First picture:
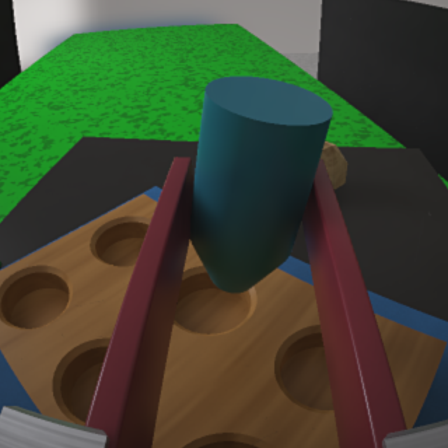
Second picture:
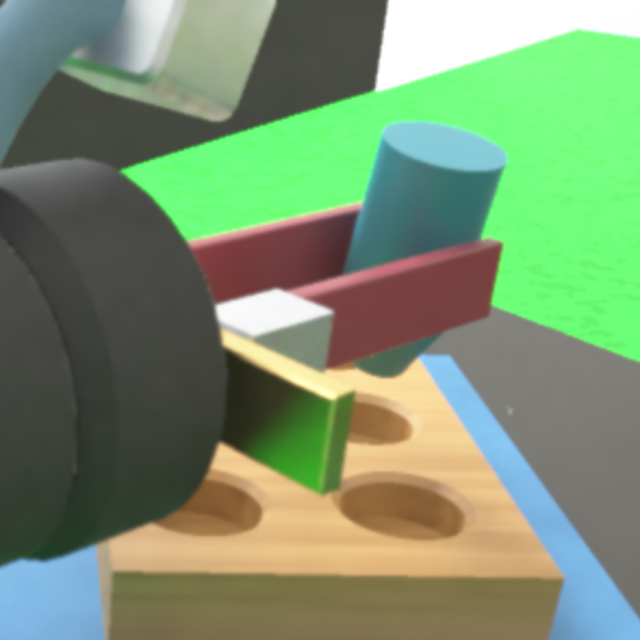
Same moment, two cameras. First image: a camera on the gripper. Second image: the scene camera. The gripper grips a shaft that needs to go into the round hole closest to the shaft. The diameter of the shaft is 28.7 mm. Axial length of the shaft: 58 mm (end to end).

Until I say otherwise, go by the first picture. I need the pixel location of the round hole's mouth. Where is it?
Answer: (209, 297)

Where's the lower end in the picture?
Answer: (232, 276)

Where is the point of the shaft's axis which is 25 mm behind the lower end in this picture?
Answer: (246, 213)

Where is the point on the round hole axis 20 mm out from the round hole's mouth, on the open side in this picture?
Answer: (205, 258)

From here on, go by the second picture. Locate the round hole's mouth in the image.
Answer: (358, 417)

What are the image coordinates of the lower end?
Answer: (377, 364)

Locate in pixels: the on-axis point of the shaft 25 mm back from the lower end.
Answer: (404, 275)

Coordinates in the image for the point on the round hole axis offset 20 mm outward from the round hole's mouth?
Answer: (369, 347)

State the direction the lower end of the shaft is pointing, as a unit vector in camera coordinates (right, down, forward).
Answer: [-0.13, 0.79, 0.59]

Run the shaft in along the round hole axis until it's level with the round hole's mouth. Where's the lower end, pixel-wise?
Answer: (365, 436)

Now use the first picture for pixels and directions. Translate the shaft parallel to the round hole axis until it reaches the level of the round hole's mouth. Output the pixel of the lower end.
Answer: (234, 315)

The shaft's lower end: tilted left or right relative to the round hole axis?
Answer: left

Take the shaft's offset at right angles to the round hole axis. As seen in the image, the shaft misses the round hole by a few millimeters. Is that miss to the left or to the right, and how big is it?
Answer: To the right, 8.1 mm

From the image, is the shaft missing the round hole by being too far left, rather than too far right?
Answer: No

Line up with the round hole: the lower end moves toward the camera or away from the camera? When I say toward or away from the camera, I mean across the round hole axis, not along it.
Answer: away

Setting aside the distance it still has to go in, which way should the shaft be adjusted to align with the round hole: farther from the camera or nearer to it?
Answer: Farther

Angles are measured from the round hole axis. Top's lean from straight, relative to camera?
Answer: 1.6° toward the camera.

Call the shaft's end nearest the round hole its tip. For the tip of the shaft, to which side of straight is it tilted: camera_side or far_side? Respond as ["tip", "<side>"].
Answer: ["tip", "far_side"]

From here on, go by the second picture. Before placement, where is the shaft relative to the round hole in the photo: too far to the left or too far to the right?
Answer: It's too far to the right.

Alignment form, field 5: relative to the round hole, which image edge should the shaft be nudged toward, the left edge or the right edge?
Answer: Left edge

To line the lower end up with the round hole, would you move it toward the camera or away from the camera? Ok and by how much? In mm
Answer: away, 11.5 mm

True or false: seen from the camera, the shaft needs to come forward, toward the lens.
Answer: False
